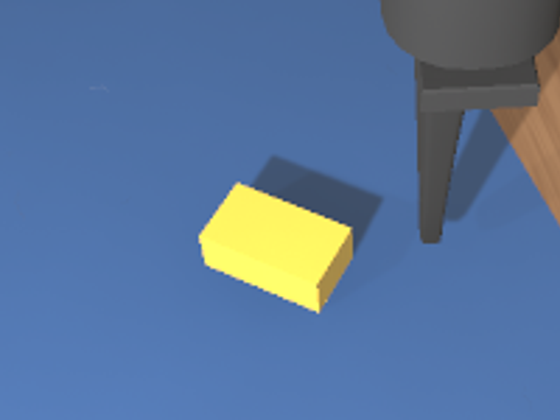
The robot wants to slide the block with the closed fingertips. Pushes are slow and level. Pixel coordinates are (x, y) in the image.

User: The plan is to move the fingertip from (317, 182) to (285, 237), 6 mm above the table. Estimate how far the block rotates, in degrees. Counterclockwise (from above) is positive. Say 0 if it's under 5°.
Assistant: 0
